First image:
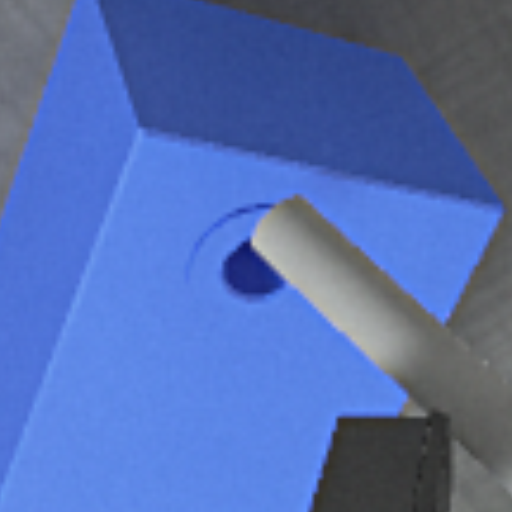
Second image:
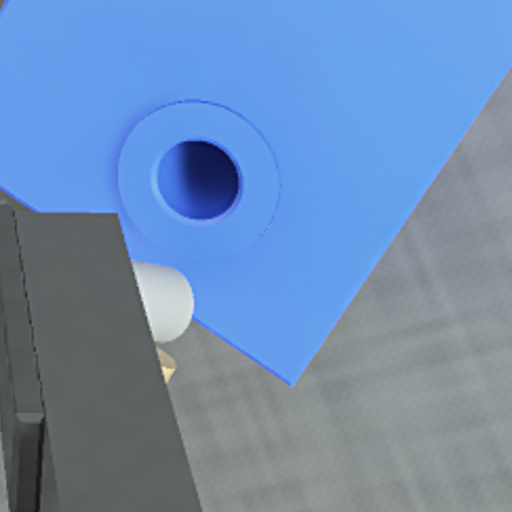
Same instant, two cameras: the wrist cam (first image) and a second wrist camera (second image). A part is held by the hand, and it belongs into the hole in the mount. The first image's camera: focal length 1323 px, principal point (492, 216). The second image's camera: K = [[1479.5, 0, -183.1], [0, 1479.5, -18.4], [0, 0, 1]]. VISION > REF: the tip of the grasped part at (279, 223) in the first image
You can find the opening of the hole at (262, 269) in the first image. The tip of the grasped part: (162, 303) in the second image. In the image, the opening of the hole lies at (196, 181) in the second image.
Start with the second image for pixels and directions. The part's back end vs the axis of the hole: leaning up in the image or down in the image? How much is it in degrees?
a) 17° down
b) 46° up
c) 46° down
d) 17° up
d
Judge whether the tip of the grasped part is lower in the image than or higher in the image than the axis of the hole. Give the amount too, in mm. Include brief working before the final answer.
Leading end at (162, 303), hole at (196, 181)
Gap along the axis ≈ 8.8 mm
Pushed straight in, it lands at (179, 283)
Its miss has a component of 104.5 px down in the image
Scale that way ≈ 7.92 px/mm
Offset = 104.5 / 7.92 = 13.2 mm
Final answer: 13.2 mm lower
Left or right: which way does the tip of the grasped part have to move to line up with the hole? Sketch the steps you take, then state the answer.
Leading end at (162, 303), hole at (196, 181)
Gap along the axis ≈ 8.8 mm
Pushed straight in, it lands at (179, 283)
Its miss has a component of 14.7 px left
Scale that way ≈ 8.2 px/mm
Offset = 14.7 / 8.2 = 1.8 mm
Final answer: Right
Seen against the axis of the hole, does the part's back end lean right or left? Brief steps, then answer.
Leading end at (162, 303)
10 mm back along its center line: (108, 295)
If it were straight, that would be at (141, 328)
The difference has a component of 36.6 px left
At about 8.76 px/mm, that's 36.6 / 8.76 = 4.2 mm
Its back end leans asin(4.2 / 10) = 25° that way, so its leading end points right
Final answer: Left
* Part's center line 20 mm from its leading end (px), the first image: (389, 325)
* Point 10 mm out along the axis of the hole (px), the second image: (177, 198)
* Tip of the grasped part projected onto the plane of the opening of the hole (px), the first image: (263, 186)
